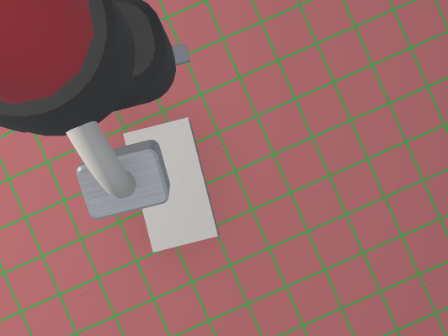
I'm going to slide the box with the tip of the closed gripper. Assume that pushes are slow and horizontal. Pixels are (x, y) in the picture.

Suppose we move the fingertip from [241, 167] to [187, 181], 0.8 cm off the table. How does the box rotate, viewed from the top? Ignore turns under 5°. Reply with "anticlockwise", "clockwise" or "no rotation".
no rotation
